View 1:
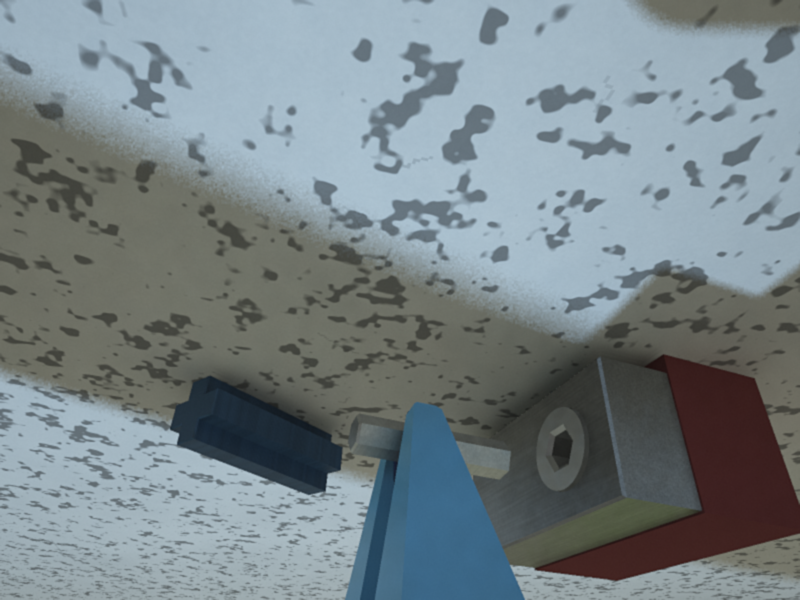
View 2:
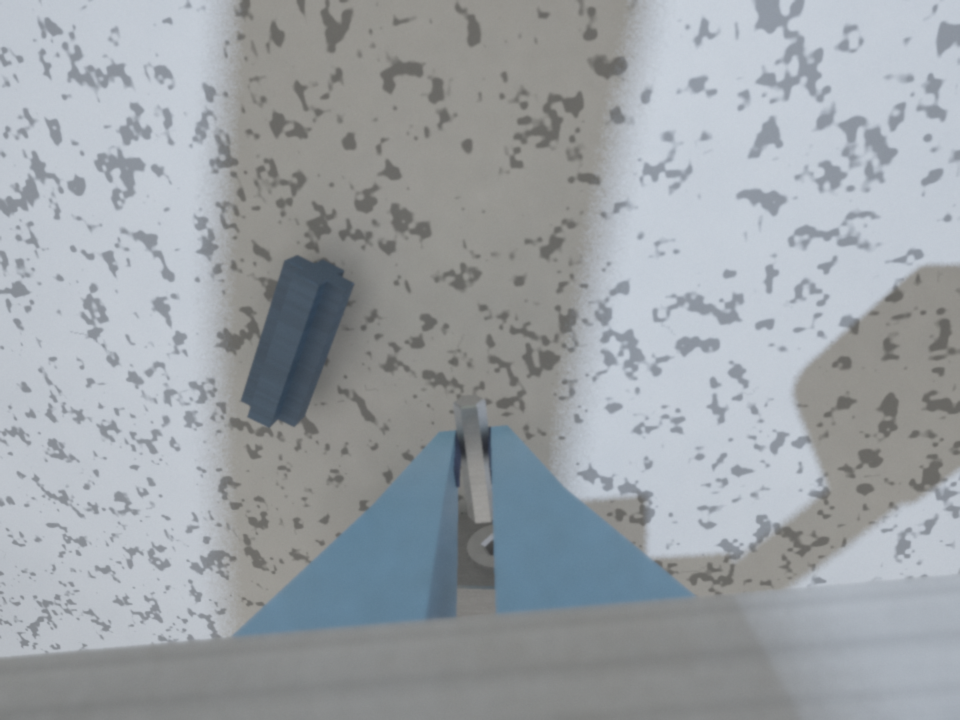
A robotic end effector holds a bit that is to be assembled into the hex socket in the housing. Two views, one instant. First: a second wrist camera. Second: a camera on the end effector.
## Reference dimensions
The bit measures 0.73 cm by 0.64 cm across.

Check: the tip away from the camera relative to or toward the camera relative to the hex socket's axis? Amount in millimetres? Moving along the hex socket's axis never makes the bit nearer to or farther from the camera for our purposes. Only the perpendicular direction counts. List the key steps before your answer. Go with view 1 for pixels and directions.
View 1: tip at (503, 460), hex socket at (558, 448)
View 2: tip at (483, 515), hex socket at (499, 544)
Let g be the gap along the axis, d the offset away from view 1's camera, and s the offset downward in view 1
s ≈ 4.5 mm
In view 1 it looks 10.0 mm out along the axis: 0.83 g + 0.55 d - 0.01 s = 10.0
In view 2 it looks -3.2 mm across the axis (right is positive): -0.81 d - 0.59 s = -3.2
Solving: g = 11.7 mm, d = 0.7 mm
Answer: away, 0.7 mm

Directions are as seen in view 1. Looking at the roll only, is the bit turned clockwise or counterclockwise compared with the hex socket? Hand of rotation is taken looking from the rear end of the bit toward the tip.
counterclockwise

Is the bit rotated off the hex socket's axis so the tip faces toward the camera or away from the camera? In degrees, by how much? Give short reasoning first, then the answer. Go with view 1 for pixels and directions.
Tip at (503, 460)
30 mm back along its center line: (359, 434)
If it were straight, that would be at (359, 434)
The difference has a component of 0.0 px away from the camera
At about 1.42 px/mm, that's 0.0 / 1.42 = 0.0 mm
Its rear end leans asin(0.0 / 30) = 0° that way
Answer: 0 degrees
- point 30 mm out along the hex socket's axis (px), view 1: (423, 421)
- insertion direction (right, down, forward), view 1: [0.93, 0.24, 0.28]
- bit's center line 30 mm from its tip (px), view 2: (469, 404)
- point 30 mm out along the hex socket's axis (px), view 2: (487, 441)
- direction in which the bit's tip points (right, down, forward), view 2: [0.10, 0.93, 0.36]
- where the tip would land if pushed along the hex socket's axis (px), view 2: (487, 554)
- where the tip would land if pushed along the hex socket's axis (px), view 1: (554, 470)

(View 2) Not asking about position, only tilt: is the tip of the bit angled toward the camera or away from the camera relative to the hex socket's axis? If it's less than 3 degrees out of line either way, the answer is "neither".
neither

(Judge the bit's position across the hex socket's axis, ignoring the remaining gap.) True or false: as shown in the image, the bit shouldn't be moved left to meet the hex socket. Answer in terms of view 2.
True

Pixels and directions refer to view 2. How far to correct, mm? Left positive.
-3.2 mm
